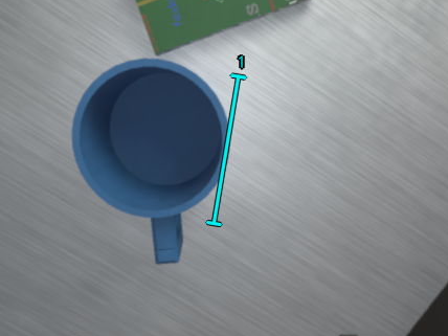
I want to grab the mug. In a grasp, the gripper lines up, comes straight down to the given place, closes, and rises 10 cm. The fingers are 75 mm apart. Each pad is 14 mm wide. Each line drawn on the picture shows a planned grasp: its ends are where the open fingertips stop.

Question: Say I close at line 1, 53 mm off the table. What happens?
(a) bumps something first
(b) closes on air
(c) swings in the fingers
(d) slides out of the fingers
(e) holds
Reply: d
